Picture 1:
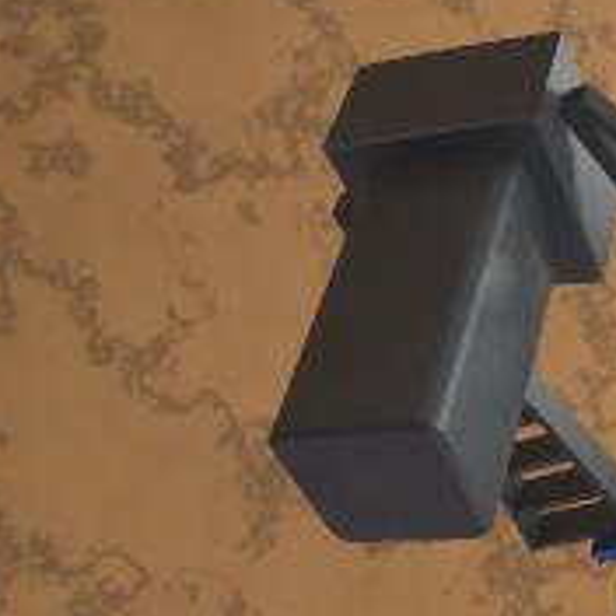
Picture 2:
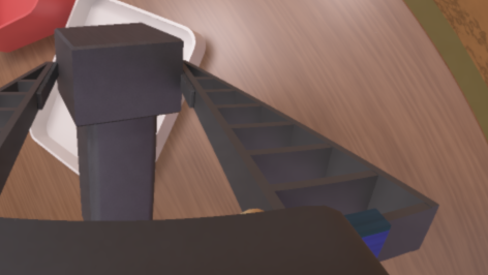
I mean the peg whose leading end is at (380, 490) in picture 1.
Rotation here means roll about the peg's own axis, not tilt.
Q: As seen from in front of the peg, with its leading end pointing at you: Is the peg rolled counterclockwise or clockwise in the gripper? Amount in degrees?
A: Clockwise, 17 deg
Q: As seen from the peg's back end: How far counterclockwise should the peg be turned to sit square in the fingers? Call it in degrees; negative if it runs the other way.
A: -17
